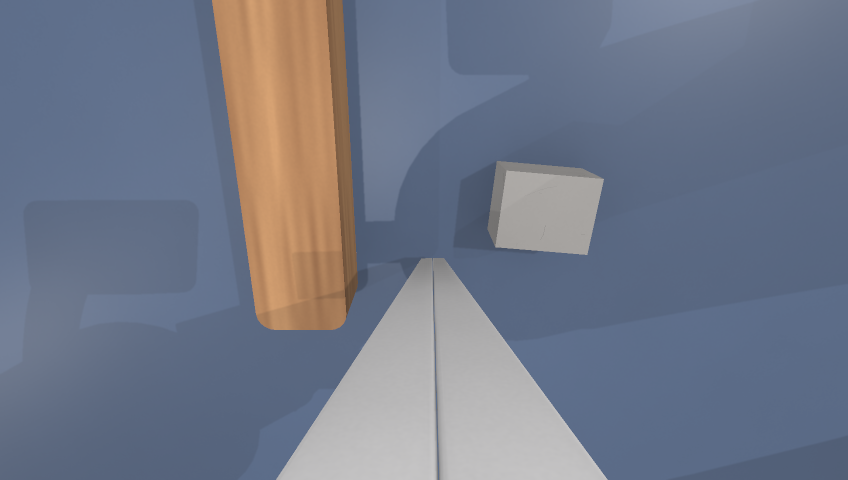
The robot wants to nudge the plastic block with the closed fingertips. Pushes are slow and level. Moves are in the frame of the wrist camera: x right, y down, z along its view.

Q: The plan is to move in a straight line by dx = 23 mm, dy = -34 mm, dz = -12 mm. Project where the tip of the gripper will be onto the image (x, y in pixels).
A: (516, 151)

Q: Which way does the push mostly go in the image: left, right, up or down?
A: up

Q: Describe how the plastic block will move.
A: It slides, and turns clockwise by about 20° (seen from above).

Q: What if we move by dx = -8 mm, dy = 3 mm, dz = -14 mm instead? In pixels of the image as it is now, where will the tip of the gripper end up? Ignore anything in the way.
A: (405, 284)

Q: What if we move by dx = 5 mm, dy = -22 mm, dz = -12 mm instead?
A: (452, 194)
